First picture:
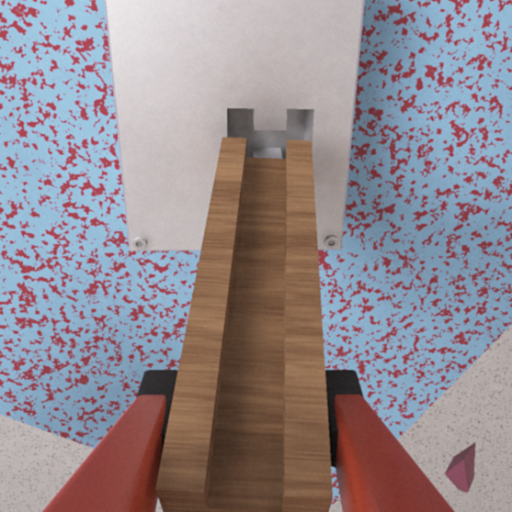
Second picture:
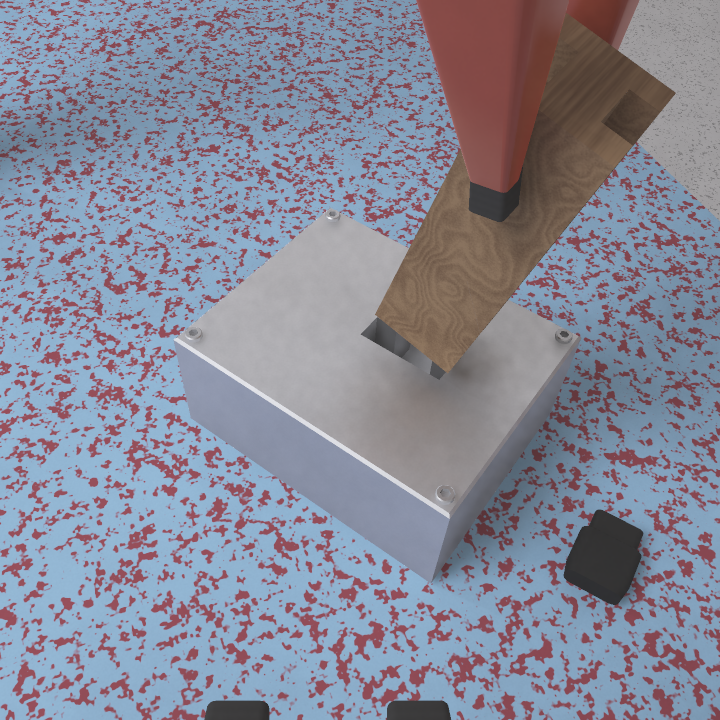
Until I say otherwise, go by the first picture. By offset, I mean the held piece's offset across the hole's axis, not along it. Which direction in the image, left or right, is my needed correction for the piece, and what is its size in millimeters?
Right, 2.7 mm

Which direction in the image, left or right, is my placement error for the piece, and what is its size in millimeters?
Left, 2.7 mm

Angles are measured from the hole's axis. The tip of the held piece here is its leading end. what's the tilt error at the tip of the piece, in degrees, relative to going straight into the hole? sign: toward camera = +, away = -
+16°

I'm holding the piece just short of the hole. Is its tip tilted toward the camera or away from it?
Toward the camera.

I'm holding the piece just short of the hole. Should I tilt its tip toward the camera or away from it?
Away from the camera.

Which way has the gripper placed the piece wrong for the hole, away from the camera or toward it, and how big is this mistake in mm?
Away from the camera, 4.6 mm.

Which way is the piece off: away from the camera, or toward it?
away

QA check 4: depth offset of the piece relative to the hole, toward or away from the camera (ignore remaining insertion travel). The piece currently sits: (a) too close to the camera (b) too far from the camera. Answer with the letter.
b

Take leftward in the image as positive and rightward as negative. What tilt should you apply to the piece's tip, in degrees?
6°
